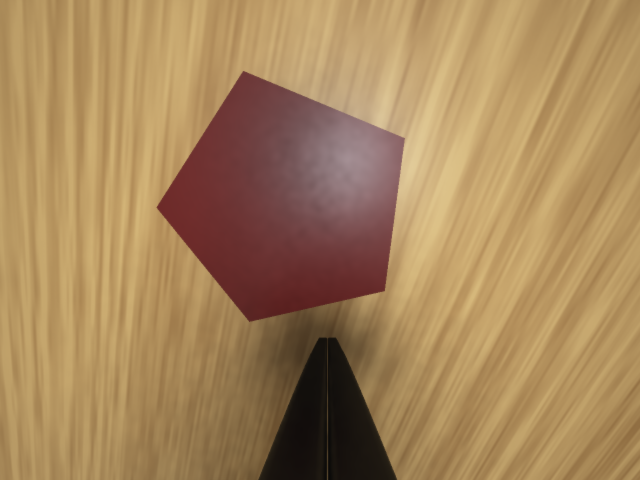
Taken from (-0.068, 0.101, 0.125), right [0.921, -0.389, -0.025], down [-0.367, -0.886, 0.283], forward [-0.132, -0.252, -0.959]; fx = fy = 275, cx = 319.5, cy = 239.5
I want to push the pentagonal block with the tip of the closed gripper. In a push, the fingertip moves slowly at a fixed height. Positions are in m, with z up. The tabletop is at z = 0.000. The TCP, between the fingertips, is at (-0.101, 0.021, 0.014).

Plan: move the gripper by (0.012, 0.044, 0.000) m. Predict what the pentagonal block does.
It slides along with almost no turn.

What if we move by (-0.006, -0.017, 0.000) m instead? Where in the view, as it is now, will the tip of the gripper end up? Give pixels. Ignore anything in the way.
(330, 378)

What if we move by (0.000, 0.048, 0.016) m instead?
(279, 275)

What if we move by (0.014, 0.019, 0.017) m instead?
(340, 326)
